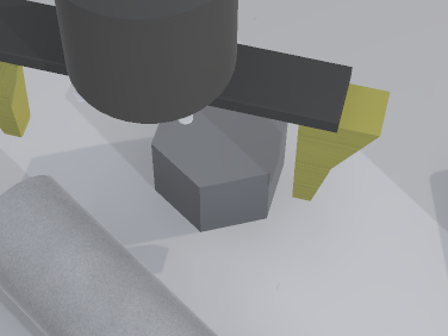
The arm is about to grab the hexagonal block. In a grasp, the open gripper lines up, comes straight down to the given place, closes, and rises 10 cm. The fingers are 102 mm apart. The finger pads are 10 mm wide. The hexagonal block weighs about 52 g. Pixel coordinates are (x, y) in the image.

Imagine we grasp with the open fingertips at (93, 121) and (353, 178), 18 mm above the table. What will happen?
It's held firmly, and lifts cleanly.
